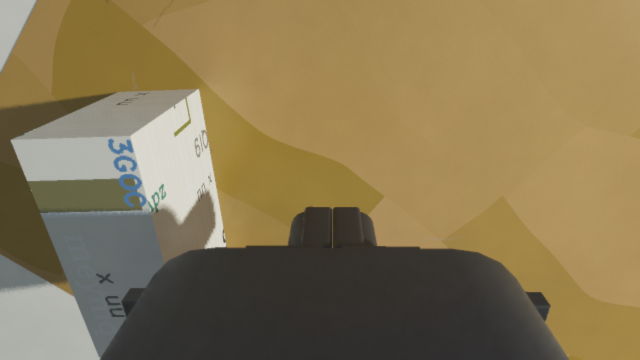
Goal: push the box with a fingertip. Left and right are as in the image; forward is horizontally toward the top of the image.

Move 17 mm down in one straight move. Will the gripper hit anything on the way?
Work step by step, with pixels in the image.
Path of the gripper's tip: (332, 229) to (332, 206)
Height above the table: 45 mm to 28 mm
Nothing is in the way.
Answer: No

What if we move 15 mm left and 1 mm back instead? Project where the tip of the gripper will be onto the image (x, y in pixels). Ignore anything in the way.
(292, 230)

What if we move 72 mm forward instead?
(335, 25)
